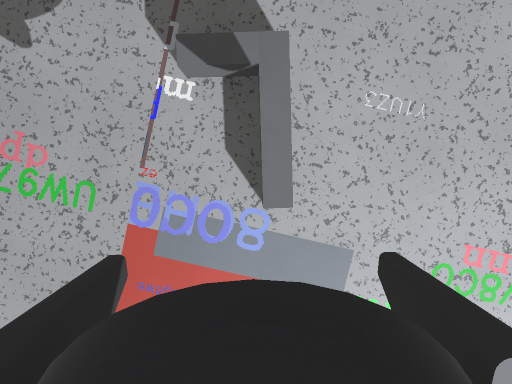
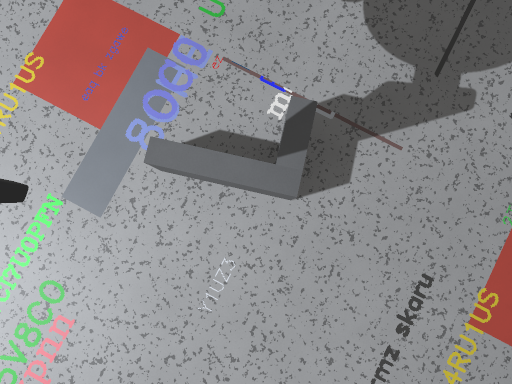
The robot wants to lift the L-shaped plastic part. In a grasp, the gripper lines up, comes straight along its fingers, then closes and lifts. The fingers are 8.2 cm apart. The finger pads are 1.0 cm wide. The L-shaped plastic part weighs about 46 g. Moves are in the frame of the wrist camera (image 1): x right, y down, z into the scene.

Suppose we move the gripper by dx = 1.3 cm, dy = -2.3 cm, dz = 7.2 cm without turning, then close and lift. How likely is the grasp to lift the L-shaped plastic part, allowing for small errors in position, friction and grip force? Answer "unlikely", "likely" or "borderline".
likely

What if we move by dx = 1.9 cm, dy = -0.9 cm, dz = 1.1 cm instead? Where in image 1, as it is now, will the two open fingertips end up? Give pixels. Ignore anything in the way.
(190, 236) and (422, 233)

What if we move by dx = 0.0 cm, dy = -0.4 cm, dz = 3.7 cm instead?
(154, 242) and (352, 240)

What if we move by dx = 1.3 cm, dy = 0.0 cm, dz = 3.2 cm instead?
(182, 252) and (386, 250)

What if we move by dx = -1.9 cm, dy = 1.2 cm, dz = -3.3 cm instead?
(8, 340) and (342, 336)
